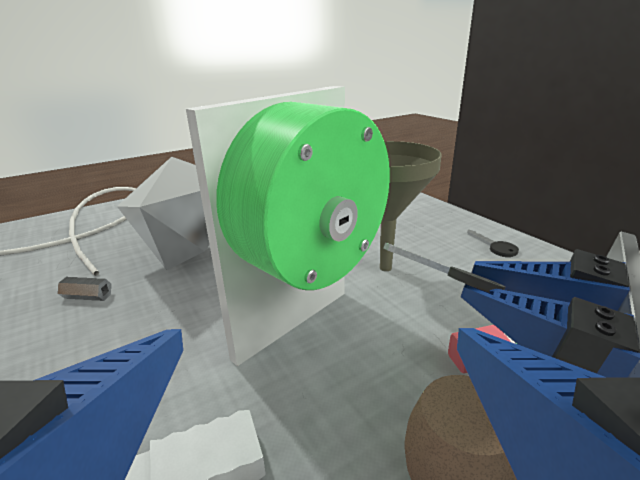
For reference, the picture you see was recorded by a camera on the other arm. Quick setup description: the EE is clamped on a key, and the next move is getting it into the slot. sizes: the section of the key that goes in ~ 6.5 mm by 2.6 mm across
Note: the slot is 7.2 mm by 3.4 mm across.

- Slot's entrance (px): [344, 220]
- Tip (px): [385, 245]
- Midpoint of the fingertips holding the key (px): [468, 278]
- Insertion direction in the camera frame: [-0.73, -0.30, 0.62]
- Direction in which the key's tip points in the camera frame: [-0.81, -0.34, 0.49]
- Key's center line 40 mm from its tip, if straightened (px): [474, 278]
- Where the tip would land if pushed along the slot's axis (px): [344, 230]

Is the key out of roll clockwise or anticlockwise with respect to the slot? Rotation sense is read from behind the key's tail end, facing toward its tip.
Clockwise

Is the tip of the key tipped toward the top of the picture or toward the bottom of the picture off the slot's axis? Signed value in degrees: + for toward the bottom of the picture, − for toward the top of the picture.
-1

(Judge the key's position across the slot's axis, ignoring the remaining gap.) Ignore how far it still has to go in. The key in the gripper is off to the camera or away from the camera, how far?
Away from the camera, 3.1 mm.

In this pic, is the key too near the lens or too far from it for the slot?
Too far

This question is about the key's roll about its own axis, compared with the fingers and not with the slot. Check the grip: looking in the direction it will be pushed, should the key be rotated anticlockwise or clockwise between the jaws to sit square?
It should be rotated anticlockwise between the jaws.

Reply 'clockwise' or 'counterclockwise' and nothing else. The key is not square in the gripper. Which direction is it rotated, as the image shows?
clockwise

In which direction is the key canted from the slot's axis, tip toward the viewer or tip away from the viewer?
Toward
